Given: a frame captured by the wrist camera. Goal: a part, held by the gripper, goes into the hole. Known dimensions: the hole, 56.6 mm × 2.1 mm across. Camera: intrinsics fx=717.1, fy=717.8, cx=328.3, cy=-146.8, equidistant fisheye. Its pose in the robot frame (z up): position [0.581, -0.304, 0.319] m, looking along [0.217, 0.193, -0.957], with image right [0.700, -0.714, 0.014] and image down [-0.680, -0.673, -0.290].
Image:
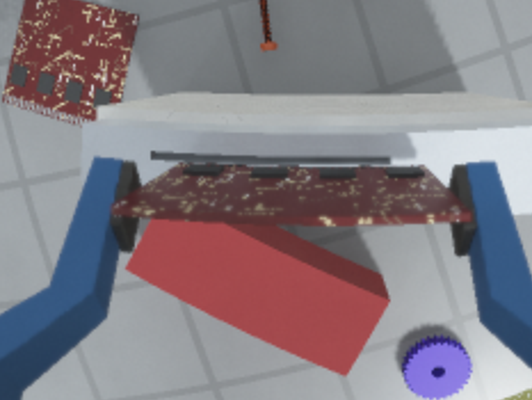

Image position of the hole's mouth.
(269, 160)
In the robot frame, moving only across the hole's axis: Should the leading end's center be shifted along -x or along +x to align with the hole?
-x
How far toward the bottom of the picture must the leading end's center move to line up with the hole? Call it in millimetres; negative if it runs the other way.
-1.6
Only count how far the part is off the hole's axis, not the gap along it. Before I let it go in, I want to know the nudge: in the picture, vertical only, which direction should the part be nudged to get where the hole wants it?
Up
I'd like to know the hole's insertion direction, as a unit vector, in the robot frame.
[0.00, 0.00, -1.00]
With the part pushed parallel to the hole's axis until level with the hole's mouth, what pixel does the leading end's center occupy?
(301, 167)
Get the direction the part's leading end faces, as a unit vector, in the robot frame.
[0.01, -0.01, -1.00]
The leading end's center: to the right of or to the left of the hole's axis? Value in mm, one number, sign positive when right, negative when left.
+7.5
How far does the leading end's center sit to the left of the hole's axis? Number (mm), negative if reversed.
-7.5
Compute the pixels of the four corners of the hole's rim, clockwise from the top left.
(152, 151), (390, 156), (390, 164), (152, 159)
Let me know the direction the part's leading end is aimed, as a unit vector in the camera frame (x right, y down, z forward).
[0.00, 0.29, 0.96]
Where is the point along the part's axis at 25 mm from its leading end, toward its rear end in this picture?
(296, 187)
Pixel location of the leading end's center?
(301, 169)
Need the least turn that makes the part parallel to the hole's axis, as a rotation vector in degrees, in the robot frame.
[1, 1, 0]
